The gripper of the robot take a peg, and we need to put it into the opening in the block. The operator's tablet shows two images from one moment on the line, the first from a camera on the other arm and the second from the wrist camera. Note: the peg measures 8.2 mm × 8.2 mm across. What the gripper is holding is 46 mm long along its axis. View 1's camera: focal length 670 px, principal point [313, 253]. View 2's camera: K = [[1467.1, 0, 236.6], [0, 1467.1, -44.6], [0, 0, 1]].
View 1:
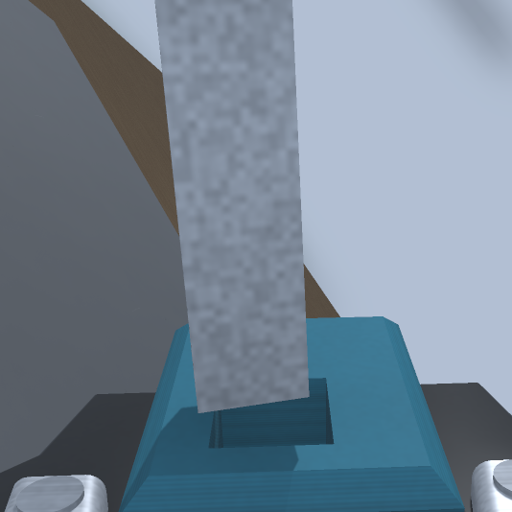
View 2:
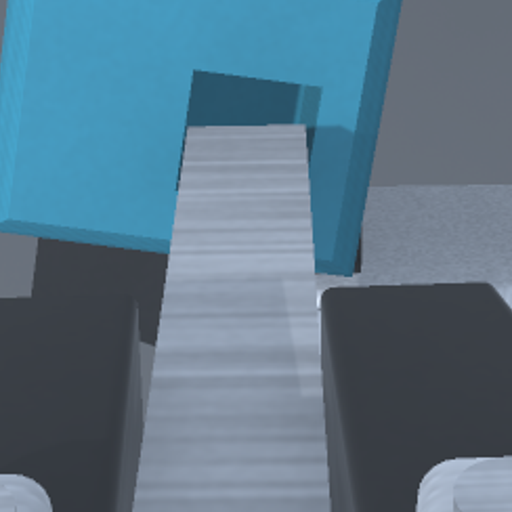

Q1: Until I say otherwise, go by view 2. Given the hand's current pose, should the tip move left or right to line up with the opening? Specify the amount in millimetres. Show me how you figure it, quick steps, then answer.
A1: Tip at [247, 180], opening at [248, 139]
Gap along the axis ≈ 3.2 mm
Pushed straight in, it lands at [246, 163]
Its miss has a component of 3.5 px left
Scale that way ≈ 13.8 px/mm
Offset = 3.5 / 13.8 = 0.3 mm
So: Right, 0.3 mm
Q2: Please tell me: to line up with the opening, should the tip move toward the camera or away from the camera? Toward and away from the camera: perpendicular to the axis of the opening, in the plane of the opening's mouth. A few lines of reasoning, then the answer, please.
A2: View 2: tip at [247, 180], opening at [248, 139]
View 1: tip at [247, 378], opening at [272, 410]
Let g be the gap along the axis, d the offset away from view 2's camera, and s the offset to the right in view 2
s ≈ -0.3 mm
In view 2 it looks 2.8 mm out along the axis: 0.36 g + 0.93 d = 2.8
In view 1 it looks 2.6 mm out along the axis: 0.83 g - 0.1 d - 0.55 s = 2.6
Solving: g = 3.1 mm, d = 1.8 mm
So: Toward
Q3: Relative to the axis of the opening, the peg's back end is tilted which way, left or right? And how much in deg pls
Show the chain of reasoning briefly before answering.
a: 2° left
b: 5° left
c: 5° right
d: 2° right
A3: Tip at [247, 180]
30 mm back along its center line: [239, 419]
If it were straight, that would be at [263, 408]
The difference has a component of 24.4 px left
At about 19.73 px/mm, that's 24.4 / 19.73 = 1.2 mm
Its back end leans asin(1.2 / 30) = 2° that way, so its tip points right
So: a
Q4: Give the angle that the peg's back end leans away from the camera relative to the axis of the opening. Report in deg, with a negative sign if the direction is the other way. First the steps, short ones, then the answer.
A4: Tip at [247, 180]
30 mm back along its center line: [239, 419]
If it were straight, that would be at [263, 408]
The difference has a component of 10.0 px away from the camera
At about 17.7 px/mm, that's 10.0 / 17.7 = 0.6 mm
Its back end leans asin(0.6 / 30) = 1° that way, so its tip points toward the camera
So: 1
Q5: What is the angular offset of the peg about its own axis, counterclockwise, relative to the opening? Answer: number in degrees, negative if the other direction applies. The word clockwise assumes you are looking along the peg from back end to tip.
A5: 10
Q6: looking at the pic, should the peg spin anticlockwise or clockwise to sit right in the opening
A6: clockwise
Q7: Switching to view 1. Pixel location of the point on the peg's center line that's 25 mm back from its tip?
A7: [222, 47]
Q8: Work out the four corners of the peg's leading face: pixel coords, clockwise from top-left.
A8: [192, 361], [289, 348], [309, 396], [198, 413]
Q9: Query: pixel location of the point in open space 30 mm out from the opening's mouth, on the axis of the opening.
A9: [259, 18]
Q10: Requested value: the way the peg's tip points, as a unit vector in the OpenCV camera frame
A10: [0.04, 0.95, 0.32]
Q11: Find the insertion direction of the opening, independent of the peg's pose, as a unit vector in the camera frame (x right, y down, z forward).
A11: [0.01, 0.93, 0.36]
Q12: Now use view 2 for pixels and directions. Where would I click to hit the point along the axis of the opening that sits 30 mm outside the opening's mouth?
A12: [263, 344]
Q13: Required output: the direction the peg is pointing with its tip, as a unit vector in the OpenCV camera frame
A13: [0.02, -0.26, 0.97]
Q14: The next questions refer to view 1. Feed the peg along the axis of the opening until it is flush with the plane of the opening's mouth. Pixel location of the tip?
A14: [249, 412]
